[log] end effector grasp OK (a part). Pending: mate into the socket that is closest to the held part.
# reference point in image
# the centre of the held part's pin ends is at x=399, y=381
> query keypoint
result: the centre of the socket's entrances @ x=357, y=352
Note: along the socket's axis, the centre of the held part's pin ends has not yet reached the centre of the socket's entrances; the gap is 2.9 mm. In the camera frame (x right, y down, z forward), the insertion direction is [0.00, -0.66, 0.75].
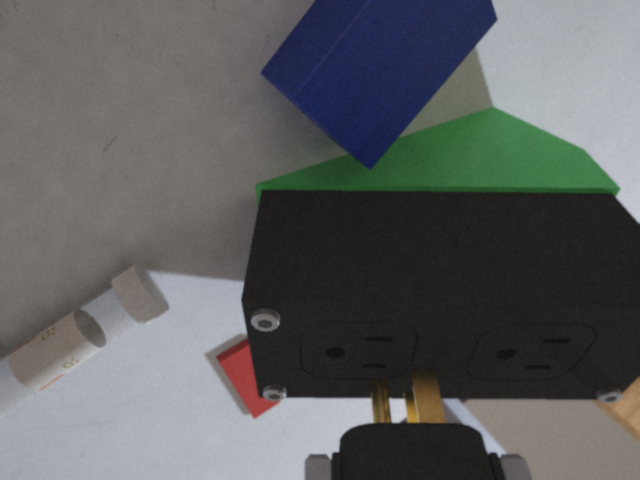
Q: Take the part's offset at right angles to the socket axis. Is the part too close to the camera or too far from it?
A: Too far
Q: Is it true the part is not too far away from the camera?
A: No
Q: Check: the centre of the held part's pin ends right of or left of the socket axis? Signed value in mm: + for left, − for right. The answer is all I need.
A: -10.4
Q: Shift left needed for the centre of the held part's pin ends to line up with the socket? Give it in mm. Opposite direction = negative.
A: 10.4
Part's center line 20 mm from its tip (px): x=411, y=461
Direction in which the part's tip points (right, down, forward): [0.00, -0.69, 0.73]
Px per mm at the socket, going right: 3.8
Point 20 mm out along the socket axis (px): x=363, y=430
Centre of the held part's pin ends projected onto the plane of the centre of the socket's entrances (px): x=398, y=371
